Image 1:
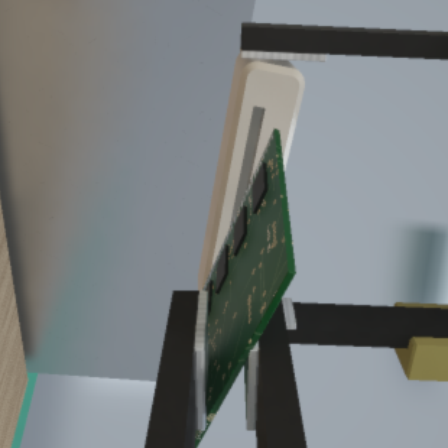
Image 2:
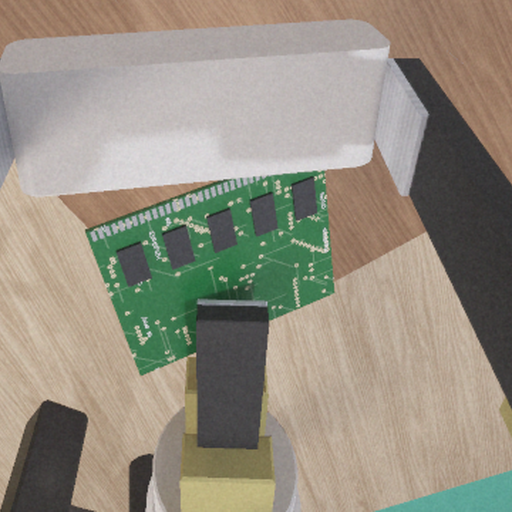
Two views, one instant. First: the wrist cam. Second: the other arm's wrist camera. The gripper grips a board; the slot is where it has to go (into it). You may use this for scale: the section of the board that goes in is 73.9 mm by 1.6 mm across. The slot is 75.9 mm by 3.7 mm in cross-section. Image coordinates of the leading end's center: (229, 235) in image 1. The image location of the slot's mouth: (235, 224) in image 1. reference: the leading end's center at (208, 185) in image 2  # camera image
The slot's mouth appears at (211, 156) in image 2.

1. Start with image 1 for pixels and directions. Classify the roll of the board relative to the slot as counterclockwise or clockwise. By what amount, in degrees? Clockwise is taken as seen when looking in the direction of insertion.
clockwise, 10°
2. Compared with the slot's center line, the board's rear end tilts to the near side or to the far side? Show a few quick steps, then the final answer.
If it were straight, the board would be seen about 23° from end-on
It's seen about 32° from end-on
Its rear end leans 32 - 23 = 9° to the far side, so its leading end points to the near side
Answer: far side
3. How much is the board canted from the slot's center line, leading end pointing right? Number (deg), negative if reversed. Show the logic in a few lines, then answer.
Leading end at (229, 235)
50 mm back along its center line: (224, 344)
If it were straight, that would be at (236, 316)
The difference has a component of 14.8 px left
At about 4.11 px/mm, that's 14.8 / 4.11 = 3.6 mm
Its rear end leans asin(3.6 / 50) = 4° that way, so its leading end points right
Answer: 4
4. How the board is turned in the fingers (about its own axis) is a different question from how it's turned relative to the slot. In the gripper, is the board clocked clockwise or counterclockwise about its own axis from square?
clockwise
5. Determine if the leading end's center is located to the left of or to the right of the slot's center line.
left
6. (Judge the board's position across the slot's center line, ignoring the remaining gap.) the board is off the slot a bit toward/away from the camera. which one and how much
toward, 1.3 mm
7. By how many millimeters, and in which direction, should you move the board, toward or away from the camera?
1.3 mm away from the camera
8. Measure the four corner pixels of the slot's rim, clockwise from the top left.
(253, 105), (265, 108), (221, 321), (211, 320)
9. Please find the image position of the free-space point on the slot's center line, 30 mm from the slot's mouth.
(240, 263)
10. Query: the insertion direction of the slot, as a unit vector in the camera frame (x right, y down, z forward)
[-0.04, -0.51, 0.86]
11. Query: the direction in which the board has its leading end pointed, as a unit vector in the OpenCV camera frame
[0.02, -0.65, 0.76]
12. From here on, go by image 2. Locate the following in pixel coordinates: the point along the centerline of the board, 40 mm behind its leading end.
(228, 278)
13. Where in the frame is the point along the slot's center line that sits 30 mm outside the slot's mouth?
(211, 239)
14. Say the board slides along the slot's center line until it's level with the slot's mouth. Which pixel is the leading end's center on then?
(208, 151)
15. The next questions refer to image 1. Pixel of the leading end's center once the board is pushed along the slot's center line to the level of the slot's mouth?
(227, 221)
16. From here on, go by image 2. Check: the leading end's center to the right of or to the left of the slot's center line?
left
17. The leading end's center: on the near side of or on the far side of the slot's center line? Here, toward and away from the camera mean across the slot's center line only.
far side
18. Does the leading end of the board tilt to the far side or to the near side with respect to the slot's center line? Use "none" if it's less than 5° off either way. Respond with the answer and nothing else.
none
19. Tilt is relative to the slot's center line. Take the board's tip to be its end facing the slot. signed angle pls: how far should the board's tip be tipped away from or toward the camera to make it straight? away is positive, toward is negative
+3°
